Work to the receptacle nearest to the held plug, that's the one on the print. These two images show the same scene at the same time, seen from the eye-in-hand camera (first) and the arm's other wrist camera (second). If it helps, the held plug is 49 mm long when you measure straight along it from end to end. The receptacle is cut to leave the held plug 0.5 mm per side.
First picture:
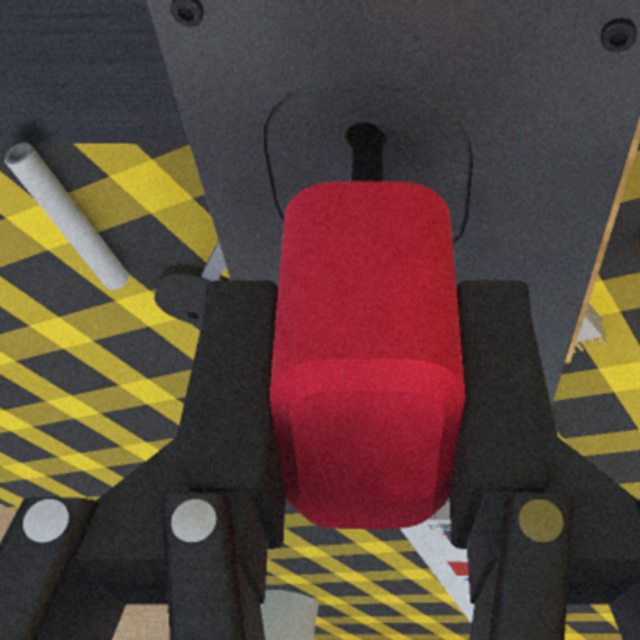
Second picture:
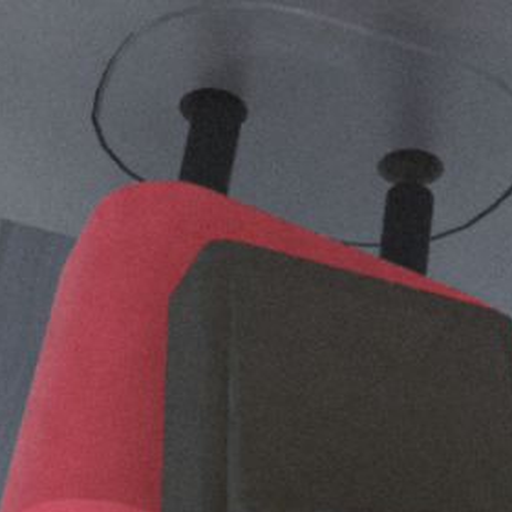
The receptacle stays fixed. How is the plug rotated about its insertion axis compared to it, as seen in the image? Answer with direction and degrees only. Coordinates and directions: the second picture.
clockwise 2 degrees
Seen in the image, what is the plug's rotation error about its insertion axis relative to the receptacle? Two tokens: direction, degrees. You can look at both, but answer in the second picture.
clockwise 2
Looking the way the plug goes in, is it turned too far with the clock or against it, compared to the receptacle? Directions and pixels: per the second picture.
With it
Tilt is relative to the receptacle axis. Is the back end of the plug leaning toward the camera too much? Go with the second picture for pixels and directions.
Yes
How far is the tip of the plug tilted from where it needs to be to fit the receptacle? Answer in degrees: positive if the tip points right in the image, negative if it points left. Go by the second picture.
+3°
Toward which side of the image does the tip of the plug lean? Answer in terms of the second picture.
Right
